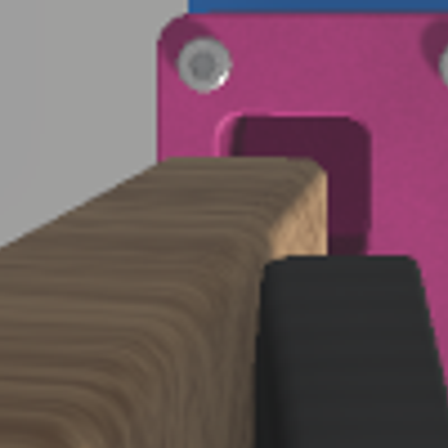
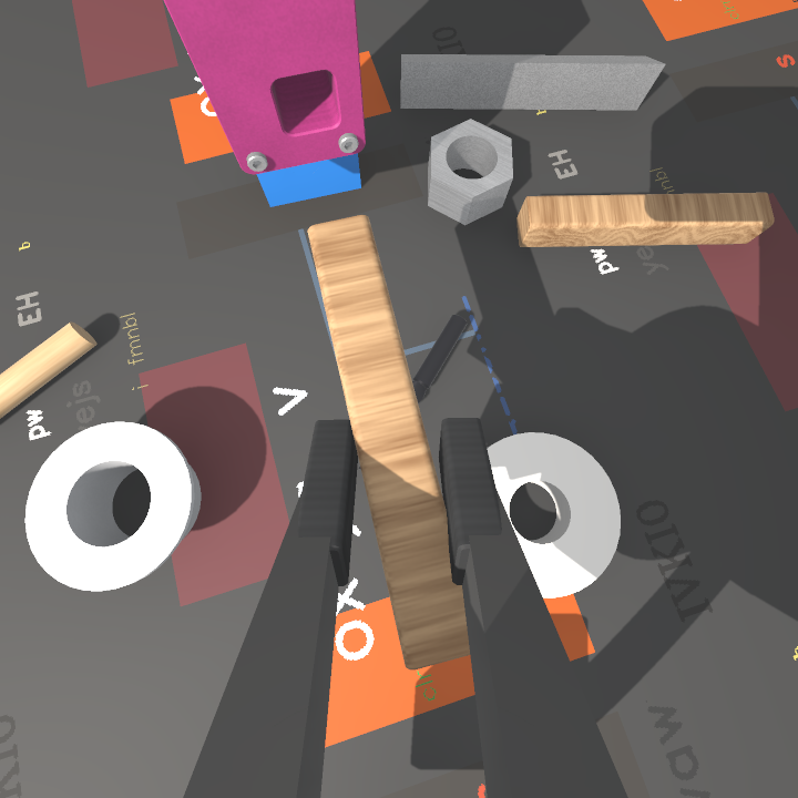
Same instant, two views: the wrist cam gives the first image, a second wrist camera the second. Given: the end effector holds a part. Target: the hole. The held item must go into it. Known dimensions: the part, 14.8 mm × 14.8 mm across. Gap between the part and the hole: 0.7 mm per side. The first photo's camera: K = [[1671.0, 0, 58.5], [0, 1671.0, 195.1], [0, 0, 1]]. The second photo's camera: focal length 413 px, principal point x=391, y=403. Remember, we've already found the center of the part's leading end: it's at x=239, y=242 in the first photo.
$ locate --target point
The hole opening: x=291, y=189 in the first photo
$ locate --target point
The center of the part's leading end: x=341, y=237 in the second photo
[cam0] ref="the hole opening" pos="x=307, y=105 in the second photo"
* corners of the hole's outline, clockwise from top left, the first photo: x=218, y=114, x=367, y=117, x=365, y=265, x=217, y=260
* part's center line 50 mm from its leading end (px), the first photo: x=123, y=368
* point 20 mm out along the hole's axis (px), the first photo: x=270, y=212
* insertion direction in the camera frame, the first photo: [0.24, -0.12, 0.96]
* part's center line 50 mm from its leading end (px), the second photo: x=388, y=431
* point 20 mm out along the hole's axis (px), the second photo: x=322, y=166
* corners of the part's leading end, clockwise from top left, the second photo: x=307, y=225, x=366, y=213, x=369, y=248, x=318, y=259
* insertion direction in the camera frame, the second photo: [-0.24, -0.95, 0.22]
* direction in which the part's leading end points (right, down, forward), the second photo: [-0.24, -0.95, 0.22]
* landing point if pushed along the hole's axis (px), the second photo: x=308, y=106
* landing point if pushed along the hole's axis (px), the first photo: x=289, y=188
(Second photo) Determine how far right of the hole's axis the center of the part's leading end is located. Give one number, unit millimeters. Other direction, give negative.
0.2
